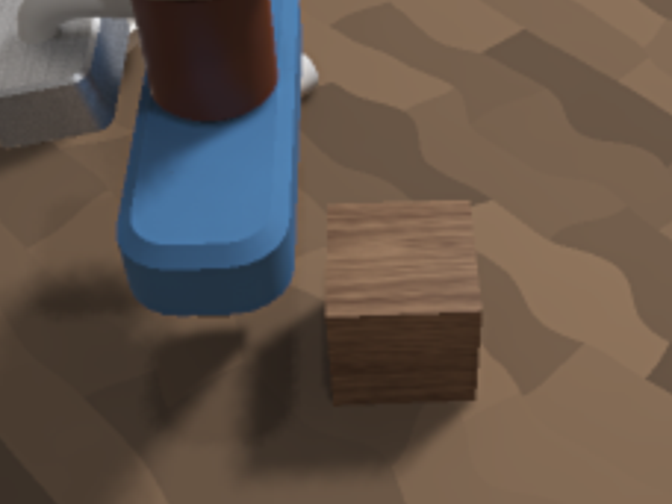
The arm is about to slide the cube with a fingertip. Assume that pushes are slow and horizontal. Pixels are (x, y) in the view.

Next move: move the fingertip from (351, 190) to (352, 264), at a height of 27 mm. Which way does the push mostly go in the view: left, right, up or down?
down

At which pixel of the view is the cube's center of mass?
(401, 302)

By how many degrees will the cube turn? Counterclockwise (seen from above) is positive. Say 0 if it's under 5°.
14
